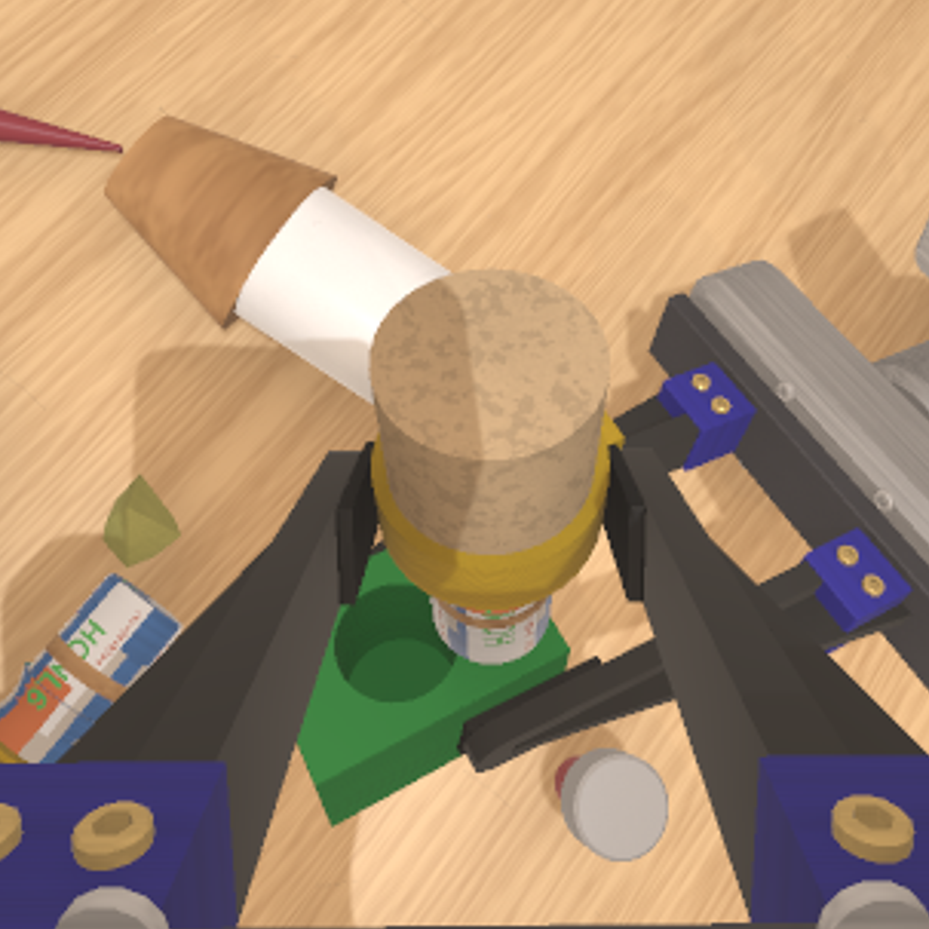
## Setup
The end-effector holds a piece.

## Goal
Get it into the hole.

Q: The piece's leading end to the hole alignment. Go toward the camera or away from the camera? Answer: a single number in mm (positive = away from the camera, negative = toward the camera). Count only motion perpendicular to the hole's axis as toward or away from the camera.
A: -5.1
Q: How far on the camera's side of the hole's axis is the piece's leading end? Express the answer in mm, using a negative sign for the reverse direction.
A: -5.1
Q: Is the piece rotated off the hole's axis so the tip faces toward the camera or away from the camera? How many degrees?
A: Away, 1°
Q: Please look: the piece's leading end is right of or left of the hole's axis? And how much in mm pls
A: Right, 17.6 mm
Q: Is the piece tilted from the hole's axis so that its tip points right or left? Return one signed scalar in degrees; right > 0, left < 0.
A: 2
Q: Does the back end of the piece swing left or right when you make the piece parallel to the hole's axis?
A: Right
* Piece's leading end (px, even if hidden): (491, 608)
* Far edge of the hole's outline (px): (397, 583)
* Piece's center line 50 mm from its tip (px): (490, 469)
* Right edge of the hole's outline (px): (458, 639)
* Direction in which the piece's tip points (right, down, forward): [0.00, 0.60, 0.80]
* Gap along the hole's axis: 1.6 mm
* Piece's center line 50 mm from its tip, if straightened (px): (502, 463)
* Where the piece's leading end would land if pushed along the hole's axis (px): (491, 612)
